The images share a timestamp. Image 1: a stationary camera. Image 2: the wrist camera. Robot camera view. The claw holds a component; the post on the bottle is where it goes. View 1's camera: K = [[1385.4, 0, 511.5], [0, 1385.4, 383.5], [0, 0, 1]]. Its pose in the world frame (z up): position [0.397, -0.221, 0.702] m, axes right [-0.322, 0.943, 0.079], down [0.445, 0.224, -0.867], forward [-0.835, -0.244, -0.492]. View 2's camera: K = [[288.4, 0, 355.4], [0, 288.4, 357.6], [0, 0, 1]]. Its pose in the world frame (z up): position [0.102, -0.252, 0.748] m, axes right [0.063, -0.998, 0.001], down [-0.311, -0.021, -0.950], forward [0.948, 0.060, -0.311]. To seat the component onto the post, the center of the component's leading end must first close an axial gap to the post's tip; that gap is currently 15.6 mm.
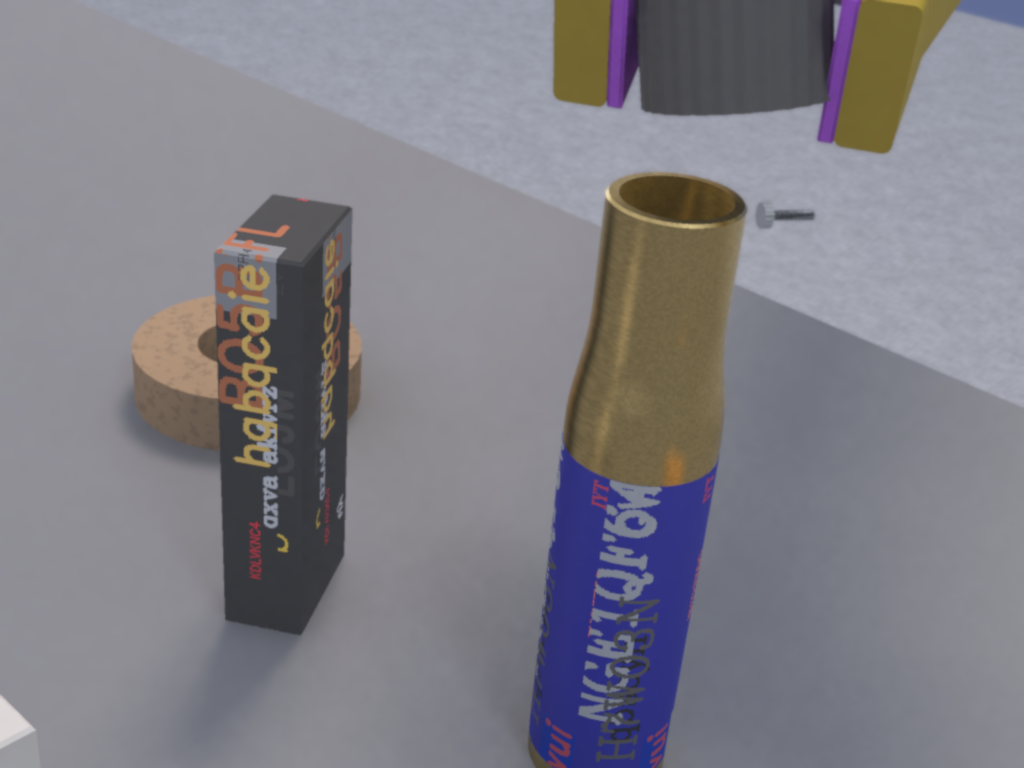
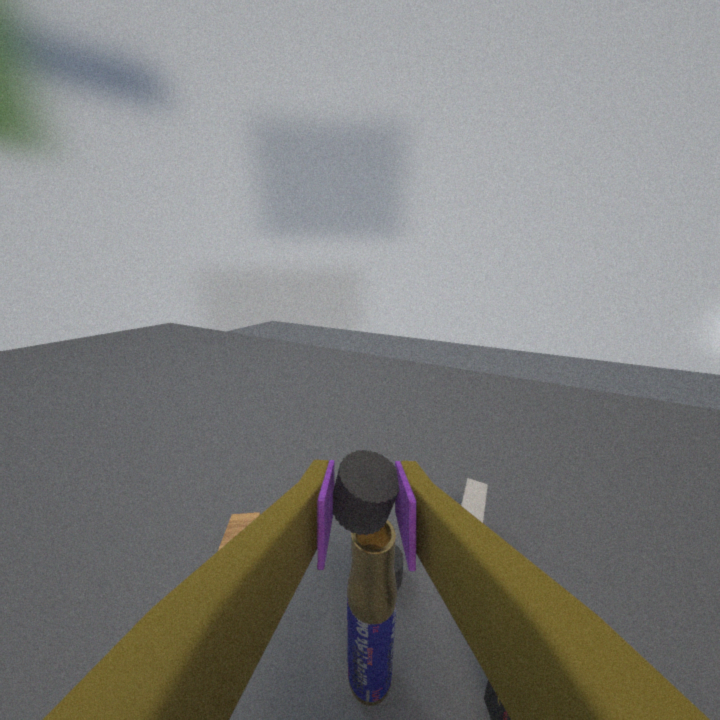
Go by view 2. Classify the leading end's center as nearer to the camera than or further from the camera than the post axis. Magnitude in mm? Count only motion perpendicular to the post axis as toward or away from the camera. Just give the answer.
0.0 mm
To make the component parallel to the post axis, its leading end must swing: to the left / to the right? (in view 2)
right
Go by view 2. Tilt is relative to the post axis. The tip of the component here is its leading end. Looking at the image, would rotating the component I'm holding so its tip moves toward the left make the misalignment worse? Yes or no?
Yes
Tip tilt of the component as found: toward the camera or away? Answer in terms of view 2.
As found, the tip is tilted 9° away from the camera.
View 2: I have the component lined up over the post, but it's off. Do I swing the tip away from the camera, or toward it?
Toward the camera.
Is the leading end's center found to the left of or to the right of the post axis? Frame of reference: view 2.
left
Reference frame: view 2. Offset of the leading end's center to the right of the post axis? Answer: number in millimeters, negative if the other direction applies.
-6.5
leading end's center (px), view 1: (737, 102)
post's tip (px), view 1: (676, 197)
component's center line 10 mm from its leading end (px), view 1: (734, 29)
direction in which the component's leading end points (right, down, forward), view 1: [0.08, 0.95, 0.30]
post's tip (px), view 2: (373, 532)
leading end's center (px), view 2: (359, 505)
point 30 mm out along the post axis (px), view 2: (374, 480)
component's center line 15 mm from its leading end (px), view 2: (367, 483)
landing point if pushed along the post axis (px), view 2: (359, 531)
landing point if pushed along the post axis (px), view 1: (720, 205)
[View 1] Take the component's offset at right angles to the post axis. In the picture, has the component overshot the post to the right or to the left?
It has overshot to the right.
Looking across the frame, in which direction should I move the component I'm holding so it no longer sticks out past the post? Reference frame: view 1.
To the left.
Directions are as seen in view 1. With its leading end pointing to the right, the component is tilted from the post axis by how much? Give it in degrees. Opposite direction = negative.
11
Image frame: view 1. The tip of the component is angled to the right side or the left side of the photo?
It is angled to the right side.
